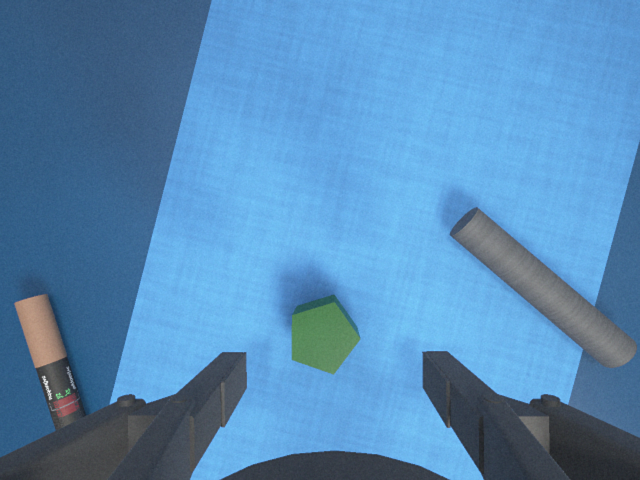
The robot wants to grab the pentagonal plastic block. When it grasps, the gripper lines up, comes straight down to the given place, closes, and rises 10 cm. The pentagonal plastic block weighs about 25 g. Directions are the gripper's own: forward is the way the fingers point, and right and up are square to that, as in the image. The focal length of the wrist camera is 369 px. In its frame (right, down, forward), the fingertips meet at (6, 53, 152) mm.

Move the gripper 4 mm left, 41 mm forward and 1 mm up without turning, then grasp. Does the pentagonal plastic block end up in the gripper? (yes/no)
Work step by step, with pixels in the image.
Open fingertips: (257, 340) and (395, 339)
Their height above the table: 32 mm
Way in: clear.
Between the pads: nothing. They close 5 mm short of it.
Answer: no
